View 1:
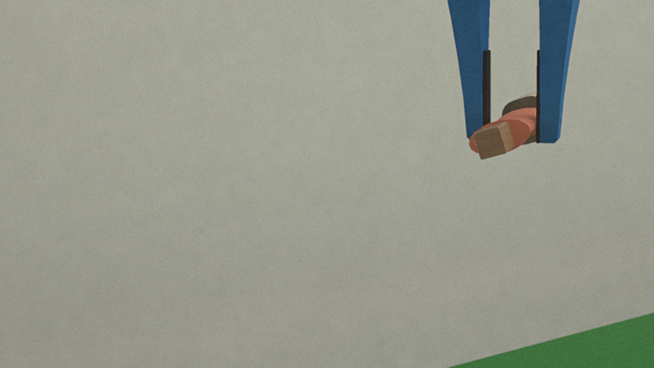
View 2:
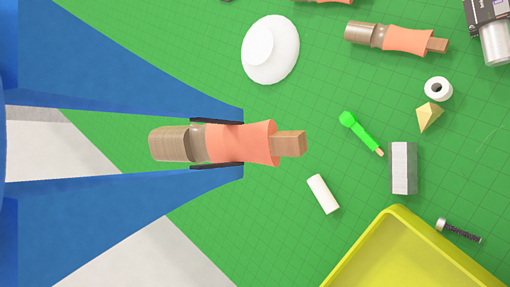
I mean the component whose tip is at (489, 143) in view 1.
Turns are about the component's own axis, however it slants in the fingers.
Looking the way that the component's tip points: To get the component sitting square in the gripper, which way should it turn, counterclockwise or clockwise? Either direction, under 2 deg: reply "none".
counterclockwise

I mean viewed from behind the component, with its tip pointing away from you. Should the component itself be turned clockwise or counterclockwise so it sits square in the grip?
counterclockwise

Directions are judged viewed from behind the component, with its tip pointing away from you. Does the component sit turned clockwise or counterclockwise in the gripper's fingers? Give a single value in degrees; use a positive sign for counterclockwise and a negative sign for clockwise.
-17

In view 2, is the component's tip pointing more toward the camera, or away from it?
toward

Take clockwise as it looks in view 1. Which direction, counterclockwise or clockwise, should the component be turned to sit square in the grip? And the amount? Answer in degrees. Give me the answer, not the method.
clockwise, 17 deg
